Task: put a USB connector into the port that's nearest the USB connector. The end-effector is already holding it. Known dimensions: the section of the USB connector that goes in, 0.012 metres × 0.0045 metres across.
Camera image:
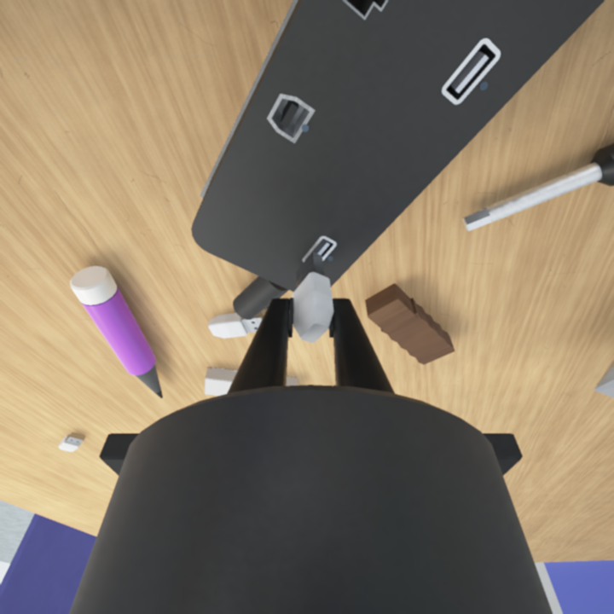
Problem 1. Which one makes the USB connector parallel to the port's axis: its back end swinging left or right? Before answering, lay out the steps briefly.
Tip at (308, 264)
30 mm back along its center line: (313, 326)
If it were straight, that would be at (308, 324)
The difference has a component of 5.2 px right
At about 3.16 px/mm, that's 5.2 / 3.16 = 1.6 mm
Its back end leans asin(1.6 / 30) = 3° that way, so its tip points left
So: left
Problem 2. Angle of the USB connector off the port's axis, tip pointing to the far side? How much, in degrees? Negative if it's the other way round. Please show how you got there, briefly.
If it were straight, the USB connector would be seen about 40° from end-on
It's seen about 42° from end-on
Its back end leans 42 - 40 = 2° to the far side, so its tip points to the near side
So: -2
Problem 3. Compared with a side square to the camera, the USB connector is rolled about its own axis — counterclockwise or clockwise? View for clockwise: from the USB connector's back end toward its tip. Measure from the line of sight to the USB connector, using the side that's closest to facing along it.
clockwise
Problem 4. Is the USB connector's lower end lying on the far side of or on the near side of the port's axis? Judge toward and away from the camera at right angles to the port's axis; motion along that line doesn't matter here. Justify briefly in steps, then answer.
Tip at (308, 264), port at (319, 252)
Gap along the axis ≈ 2.6 mm
Pushed straight in, it lands at (308, 259)
Its miss has a component of 7.2 px to the far side
Scale that way ≈ 2.09 px/mm
Offset = 7.2 / 2.09 = 3.4 mm
So: far side
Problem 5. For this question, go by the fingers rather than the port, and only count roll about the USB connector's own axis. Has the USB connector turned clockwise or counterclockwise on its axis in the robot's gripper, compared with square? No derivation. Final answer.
clockwise
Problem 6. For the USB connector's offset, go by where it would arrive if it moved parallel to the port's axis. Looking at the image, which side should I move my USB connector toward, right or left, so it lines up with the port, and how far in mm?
Right, 3.9 mm
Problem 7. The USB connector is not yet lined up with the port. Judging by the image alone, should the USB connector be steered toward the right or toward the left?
Toward the right
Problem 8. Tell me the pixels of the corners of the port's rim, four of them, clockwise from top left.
(323, 238), (334, 244), (315, 265), (304, 260)
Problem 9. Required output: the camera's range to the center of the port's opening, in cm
13.4 cm
